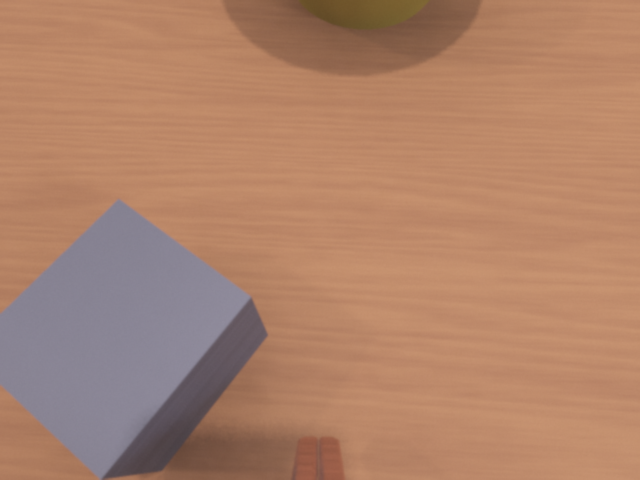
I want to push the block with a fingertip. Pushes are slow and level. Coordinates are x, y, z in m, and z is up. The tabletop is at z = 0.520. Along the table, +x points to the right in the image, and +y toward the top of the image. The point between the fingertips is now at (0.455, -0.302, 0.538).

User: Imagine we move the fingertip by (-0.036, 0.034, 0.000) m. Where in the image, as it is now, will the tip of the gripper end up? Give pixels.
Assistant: (167, 288)

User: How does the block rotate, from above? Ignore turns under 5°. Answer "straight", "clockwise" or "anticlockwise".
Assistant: anticlockwise

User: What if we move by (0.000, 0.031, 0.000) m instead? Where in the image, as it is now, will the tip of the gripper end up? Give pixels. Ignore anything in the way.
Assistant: (320, 302)
